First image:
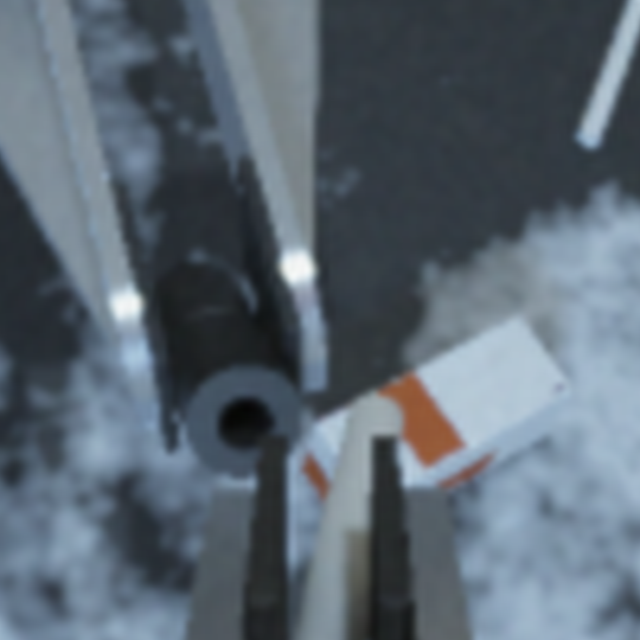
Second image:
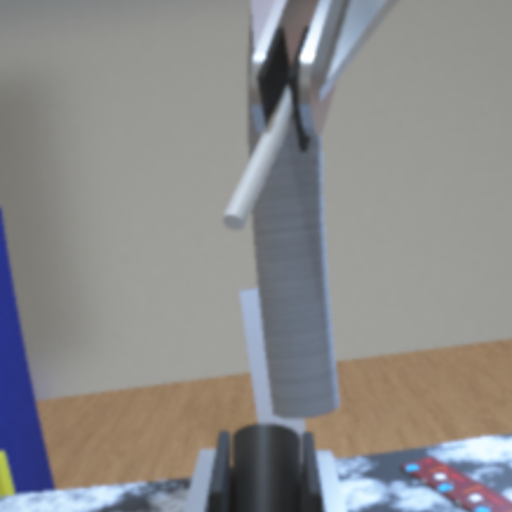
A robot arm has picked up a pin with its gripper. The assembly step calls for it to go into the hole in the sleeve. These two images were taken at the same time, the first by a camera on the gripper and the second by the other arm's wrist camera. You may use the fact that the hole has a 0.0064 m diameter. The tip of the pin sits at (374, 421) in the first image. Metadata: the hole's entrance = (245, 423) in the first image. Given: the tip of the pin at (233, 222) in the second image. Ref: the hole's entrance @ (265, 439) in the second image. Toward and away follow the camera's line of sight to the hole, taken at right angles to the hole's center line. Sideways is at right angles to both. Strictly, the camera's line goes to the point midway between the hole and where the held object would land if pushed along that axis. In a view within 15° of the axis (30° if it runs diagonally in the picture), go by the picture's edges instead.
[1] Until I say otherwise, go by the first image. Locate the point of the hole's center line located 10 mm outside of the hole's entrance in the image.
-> (260, 458)
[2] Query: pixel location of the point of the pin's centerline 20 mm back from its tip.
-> (355, 517)
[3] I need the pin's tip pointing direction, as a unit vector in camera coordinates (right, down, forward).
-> [0.09, -0.28, 0.96]
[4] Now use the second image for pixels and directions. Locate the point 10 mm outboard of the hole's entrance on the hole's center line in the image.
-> (266, 394)
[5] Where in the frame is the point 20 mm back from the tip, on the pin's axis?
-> (262, 160)
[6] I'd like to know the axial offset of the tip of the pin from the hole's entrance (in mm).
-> 42.3
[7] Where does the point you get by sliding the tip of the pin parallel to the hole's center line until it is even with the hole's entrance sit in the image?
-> (224, 398)
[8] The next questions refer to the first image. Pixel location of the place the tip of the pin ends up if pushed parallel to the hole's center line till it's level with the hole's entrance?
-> (287, 277)
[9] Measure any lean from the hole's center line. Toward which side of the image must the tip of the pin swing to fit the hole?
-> Left
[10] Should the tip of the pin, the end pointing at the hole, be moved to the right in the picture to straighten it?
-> No
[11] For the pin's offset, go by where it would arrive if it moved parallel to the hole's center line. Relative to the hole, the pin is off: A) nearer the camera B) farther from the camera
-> A
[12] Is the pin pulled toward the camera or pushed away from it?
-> pulled
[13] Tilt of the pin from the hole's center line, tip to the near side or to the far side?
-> far side
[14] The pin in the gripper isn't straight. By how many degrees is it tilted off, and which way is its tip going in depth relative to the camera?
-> 7.4°, tip away from the camera
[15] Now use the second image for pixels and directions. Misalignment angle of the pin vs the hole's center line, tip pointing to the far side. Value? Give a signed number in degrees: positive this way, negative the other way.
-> 3.5
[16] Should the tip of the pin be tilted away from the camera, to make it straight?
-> No
